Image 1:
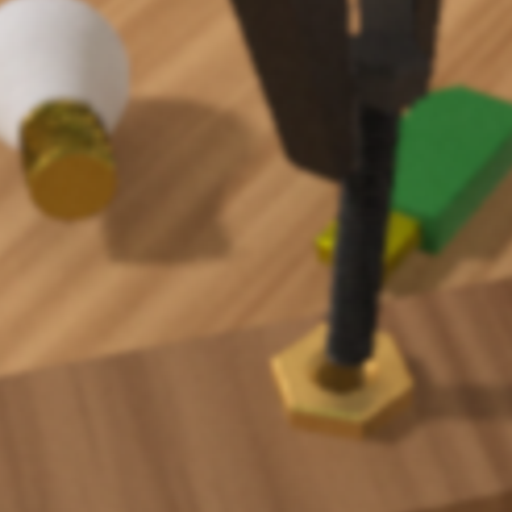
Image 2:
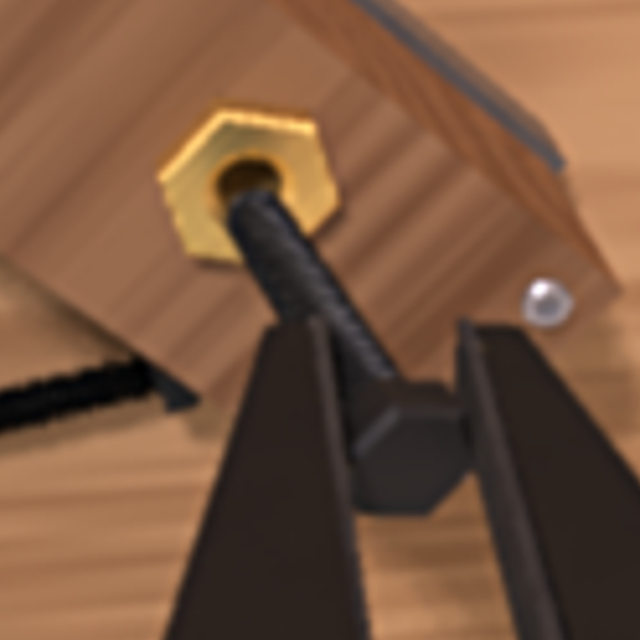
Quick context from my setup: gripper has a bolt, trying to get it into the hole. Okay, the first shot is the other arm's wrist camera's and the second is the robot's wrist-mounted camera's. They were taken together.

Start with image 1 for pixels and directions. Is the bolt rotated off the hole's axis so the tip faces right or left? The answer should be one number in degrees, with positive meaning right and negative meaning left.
-5.4
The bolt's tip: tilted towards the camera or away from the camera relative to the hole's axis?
towards
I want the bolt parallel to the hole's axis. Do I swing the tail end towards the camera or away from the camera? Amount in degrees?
7.9° towards
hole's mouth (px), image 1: (342, 368)
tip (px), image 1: (349, 354)
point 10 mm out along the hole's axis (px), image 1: (341, 303)
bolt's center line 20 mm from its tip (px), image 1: (365, 200)
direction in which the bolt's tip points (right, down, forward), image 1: [-0.09, 0.79, 0.61]
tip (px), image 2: (255, 217)
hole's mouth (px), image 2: (250, 193)
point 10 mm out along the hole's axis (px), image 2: (266, 248)
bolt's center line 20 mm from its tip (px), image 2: (330, 336)
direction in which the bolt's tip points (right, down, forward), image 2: [-0.25, -0.41, 0.88]
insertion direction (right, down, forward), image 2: [-0.09, -0.41, 0.91]
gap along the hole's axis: 2.7 mm
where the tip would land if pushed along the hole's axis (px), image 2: (251, 202)
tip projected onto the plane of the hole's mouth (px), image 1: (349, 371)
